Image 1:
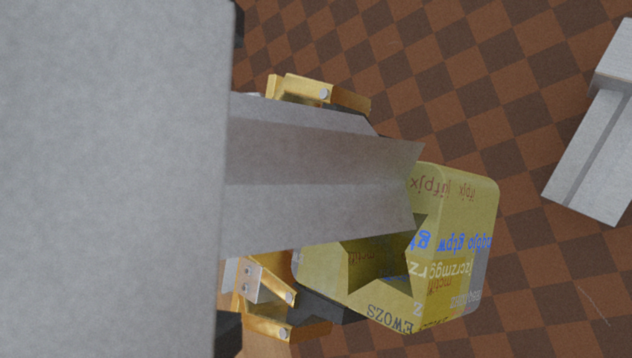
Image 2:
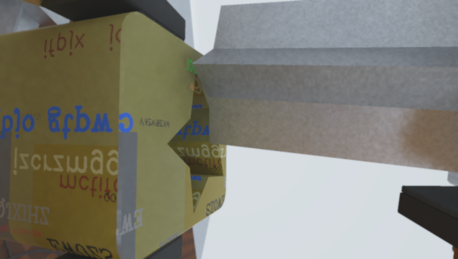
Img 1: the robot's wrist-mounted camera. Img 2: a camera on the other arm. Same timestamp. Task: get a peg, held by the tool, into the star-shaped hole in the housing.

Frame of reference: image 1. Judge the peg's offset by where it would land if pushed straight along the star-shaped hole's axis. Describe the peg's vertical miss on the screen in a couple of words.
Too far up
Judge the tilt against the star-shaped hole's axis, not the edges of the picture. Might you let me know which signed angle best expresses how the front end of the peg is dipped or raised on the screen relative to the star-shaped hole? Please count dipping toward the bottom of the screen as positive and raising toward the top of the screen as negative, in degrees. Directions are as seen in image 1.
-5°
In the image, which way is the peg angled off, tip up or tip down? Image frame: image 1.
Tip up
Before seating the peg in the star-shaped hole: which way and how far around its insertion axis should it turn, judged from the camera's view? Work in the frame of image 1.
clockwise 2°
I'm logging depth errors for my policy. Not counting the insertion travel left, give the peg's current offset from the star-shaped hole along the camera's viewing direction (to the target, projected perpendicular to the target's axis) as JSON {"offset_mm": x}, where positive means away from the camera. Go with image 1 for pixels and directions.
{"offset_mm": -3.3}
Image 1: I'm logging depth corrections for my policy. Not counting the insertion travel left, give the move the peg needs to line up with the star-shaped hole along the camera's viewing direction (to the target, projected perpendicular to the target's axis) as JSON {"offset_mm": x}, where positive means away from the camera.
{"offset_mm": 3.3}
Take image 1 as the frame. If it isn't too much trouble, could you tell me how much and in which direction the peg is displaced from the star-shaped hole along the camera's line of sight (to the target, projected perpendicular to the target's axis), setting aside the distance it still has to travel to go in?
3.3 mm toward the camera
